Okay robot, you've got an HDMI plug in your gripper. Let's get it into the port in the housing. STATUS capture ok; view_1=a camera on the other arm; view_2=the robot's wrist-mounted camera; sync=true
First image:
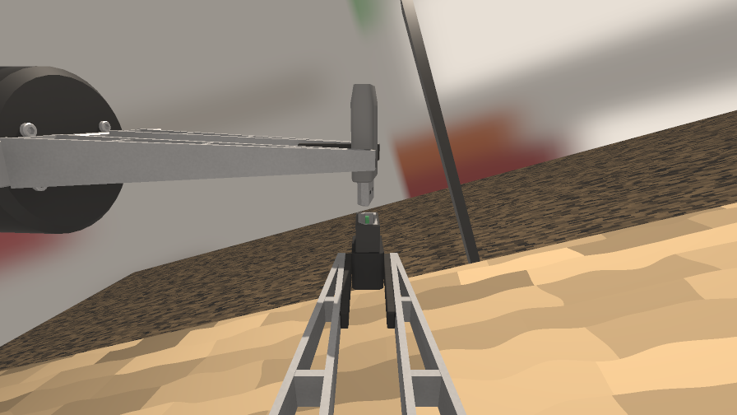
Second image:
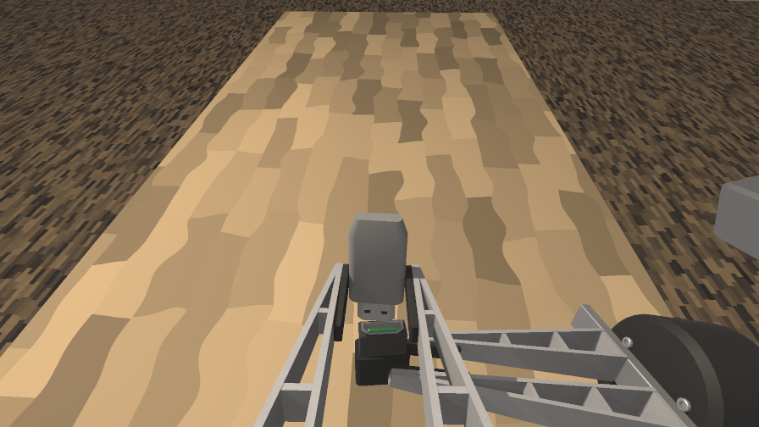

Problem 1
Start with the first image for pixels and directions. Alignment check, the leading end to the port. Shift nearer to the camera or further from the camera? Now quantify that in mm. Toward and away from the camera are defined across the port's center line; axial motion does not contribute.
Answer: 2.7 mm nearer
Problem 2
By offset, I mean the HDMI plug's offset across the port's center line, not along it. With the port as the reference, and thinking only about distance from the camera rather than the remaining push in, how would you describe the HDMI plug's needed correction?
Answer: Closer to the camera
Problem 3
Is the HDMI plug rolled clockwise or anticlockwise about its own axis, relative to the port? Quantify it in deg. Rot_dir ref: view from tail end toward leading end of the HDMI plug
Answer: 10° clockwise
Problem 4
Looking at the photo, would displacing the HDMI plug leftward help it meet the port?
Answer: No
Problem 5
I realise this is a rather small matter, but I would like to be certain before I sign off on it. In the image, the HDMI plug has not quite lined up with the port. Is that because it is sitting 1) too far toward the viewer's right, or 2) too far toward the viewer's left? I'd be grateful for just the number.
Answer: 2
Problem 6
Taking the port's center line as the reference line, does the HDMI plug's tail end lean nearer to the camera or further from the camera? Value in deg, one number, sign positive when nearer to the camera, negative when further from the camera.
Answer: 0
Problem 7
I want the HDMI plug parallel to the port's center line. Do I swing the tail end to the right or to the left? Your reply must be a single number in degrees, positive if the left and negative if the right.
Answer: 0
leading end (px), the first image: (365, 201)
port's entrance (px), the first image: (367, 218)
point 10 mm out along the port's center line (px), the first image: (367, 191)
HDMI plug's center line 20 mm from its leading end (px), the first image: (365, 148)
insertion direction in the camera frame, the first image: [0.00, 0.97, 0.24]
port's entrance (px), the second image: (382, 327)
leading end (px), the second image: (376, 317)
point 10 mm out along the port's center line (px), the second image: (383, 306)
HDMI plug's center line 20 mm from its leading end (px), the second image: (377, 272)
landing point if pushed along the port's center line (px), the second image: (375, 329)
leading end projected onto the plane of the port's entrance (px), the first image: (365, 216)
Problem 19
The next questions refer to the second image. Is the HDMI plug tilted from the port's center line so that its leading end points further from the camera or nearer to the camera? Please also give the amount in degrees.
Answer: 0°
